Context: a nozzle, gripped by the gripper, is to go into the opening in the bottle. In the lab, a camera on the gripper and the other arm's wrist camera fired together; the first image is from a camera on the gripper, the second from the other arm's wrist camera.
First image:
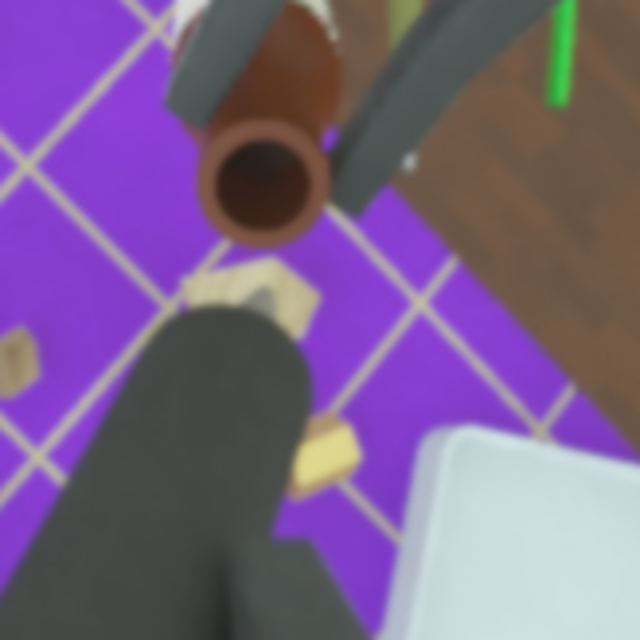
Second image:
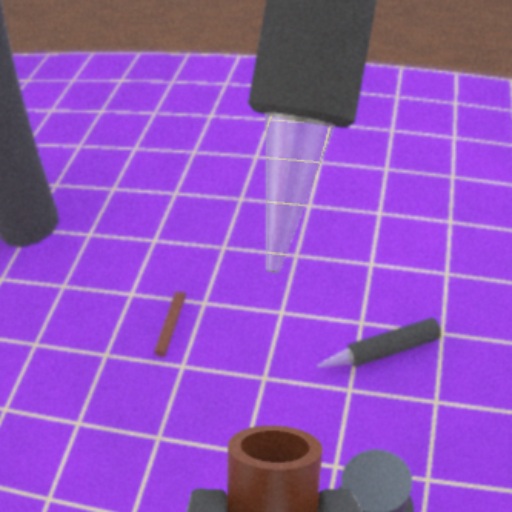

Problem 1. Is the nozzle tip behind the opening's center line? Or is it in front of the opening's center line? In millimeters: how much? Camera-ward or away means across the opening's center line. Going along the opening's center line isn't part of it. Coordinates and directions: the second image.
Behind, 2.7 mm
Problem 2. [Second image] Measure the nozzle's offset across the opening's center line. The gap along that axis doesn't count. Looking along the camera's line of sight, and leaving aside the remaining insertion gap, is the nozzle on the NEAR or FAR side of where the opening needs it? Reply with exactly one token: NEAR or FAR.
FAR
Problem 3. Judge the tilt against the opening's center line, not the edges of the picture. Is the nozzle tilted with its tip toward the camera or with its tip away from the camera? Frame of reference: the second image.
It's tilted 6° with its tip toward the camera.
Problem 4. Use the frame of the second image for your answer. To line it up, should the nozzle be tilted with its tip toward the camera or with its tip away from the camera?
Tilt it 6° with its tip away from the camera.
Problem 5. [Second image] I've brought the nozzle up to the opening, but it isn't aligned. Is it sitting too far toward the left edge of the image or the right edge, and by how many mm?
The left edge, 1.6 mm
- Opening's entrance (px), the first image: (262, 185)
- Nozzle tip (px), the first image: (264, 295)
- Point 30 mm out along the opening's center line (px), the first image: (267, 270)
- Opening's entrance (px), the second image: (275, 445)
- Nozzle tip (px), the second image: (272, 271)
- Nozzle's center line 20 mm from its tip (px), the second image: (295, 144)
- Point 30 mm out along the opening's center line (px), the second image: (283, 269)
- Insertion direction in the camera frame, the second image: [-0.04, 0.94, 0.34]
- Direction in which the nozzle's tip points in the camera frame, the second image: [-0.17, 0.95, 0.25]
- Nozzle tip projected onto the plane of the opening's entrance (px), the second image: (265, 438)
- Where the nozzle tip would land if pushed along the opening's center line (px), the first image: (260, 211)
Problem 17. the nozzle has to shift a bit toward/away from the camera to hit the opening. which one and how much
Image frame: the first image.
toward, 3.1 mm
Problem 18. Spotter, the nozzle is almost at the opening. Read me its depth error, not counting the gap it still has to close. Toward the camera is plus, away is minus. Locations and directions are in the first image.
-3.1 mm
